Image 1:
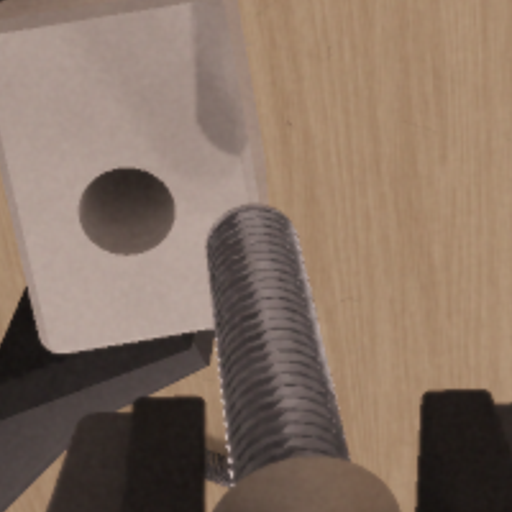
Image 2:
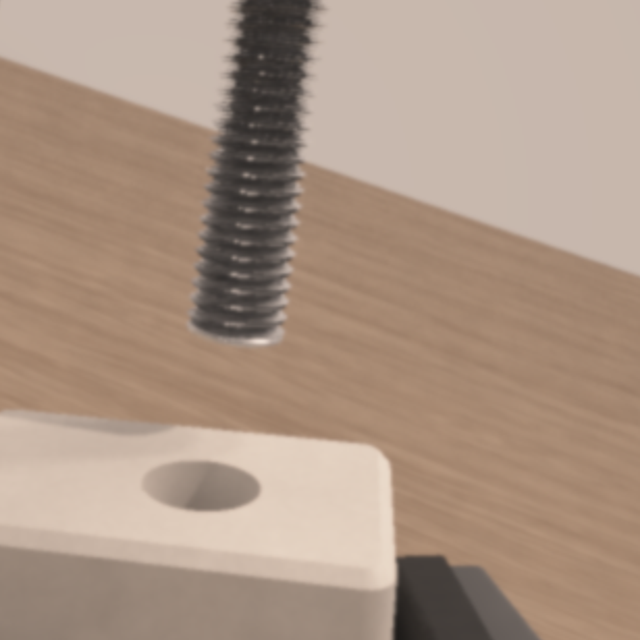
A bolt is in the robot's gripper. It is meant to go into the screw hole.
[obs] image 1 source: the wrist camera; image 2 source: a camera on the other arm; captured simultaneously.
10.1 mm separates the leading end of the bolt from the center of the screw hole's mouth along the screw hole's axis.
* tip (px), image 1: (251, 242)
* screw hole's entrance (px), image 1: (127, 211)
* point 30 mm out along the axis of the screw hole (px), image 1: (106, 361)
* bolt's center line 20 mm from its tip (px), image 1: (271, 358)
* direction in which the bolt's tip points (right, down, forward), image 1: [-0.14, -0.34, 0.93]
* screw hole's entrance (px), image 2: (200, 484)
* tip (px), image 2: (234, 334)
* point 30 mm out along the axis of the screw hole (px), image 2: (214, 154)
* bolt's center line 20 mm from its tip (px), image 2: (260, 136)
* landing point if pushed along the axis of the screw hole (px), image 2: (229, 430)
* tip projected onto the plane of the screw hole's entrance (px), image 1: (249, 199)

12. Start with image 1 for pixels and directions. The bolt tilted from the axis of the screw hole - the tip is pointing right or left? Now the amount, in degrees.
4° left

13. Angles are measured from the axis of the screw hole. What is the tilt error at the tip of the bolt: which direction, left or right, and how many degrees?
Left, 4°

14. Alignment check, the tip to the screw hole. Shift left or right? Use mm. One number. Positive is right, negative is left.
-13.5

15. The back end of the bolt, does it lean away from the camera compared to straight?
Yes

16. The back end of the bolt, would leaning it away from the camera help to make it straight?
No

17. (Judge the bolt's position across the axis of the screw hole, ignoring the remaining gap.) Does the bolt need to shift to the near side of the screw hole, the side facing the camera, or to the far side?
far
